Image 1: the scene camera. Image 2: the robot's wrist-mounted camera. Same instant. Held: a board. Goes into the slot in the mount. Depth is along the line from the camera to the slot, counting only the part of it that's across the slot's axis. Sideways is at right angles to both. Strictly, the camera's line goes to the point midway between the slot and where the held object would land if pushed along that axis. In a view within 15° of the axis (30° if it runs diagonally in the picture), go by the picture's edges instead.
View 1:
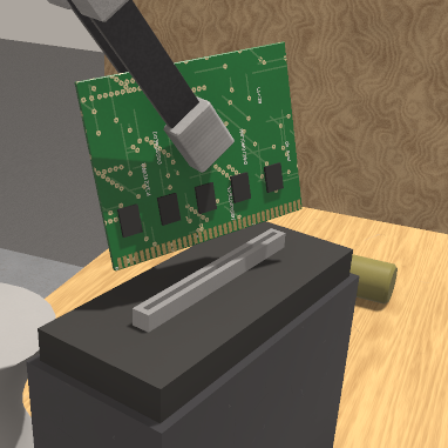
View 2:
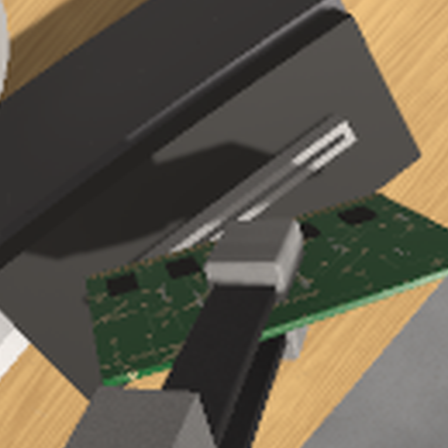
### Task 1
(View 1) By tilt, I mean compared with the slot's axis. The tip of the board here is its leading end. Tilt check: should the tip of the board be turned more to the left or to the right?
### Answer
left

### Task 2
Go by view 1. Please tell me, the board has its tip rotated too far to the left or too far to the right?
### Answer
Too far to the right.

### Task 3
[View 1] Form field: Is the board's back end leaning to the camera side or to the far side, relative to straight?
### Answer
The back end leans 7.0° to the far side.

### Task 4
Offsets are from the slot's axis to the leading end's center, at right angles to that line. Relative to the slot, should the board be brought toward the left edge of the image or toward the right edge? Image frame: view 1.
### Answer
It should be brought toward the right edge.

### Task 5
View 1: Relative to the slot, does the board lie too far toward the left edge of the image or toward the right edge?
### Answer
It lies too far toward the left edge.

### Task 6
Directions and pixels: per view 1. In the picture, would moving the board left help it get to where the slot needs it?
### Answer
No
